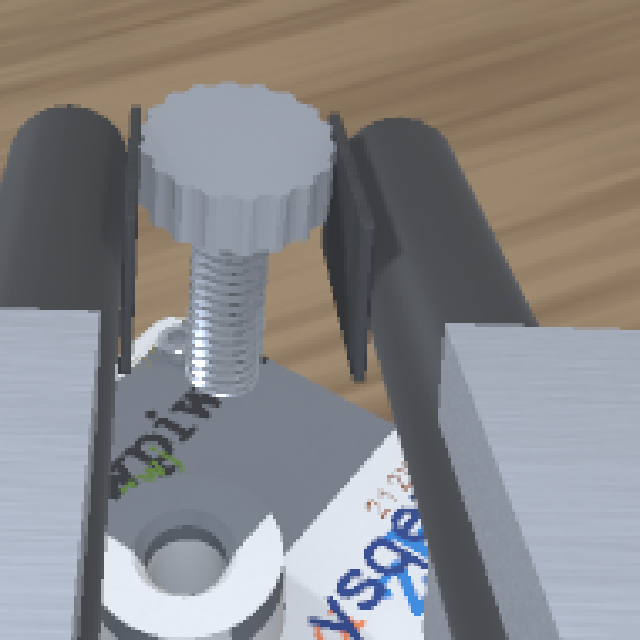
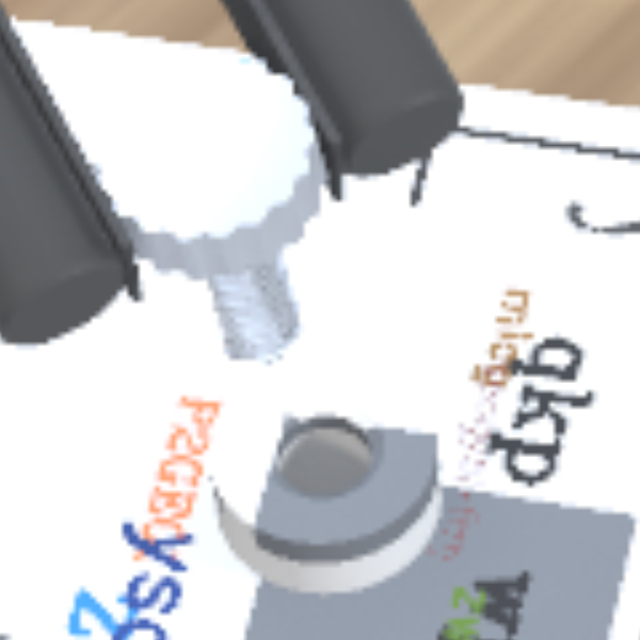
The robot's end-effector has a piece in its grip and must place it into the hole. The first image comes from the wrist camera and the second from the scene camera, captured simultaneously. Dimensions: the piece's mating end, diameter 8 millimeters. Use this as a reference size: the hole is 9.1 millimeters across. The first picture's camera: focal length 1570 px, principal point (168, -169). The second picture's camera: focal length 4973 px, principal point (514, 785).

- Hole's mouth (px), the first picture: (184, 551)
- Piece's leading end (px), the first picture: (222, 371)
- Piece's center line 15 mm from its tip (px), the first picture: (229, 257)
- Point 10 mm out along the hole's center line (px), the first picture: (180, 484)
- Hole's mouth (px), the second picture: (322, 448)
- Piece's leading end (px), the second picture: (259, 331)
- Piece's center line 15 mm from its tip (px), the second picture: (231, 239)
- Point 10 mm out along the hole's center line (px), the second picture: (315, 388)
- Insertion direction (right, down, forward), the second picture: [0.03, 0.50, 0.87]
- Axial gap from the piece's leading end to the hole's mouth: 24.4 mm
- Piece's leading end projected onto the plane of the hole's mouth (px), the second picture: (280, 479)
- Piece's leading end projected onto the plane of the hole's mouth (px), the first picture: (231, 540)
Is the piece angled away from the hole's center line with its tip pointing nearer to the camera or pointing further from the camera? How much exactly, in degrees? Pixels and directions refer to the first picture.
0°
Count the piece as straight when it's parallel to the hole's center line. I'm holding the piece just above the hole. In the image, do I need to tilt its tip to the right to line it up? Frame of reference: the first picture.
Yes
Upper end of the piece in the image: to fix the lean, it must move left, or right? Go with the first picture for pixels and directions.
left
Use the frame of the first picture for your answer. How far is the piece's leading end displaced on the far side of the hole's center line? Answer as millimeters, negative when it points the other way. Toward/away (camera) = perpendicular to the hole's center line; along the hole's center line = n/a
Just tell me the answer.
+1.1
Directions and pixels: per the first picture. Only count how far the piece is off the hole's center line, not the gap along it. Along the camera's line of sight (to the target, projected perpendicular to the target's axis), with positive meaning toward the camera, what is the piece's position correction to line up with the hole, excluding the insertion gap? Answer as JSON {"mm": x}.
{"mm": 1.1}
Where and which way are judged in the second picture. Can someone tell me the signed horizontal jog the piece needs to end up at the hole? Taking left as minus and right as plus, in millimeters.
+4.4 mm
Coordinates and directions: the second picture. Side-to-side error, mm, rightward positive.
-4.4 mm
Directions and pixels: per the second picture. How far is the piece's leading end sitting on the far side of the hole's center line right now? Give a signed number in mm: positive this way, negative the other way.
-3.0
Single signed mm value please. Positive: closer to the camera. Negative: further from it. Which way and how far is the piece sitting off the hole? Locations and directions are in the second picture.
3.0
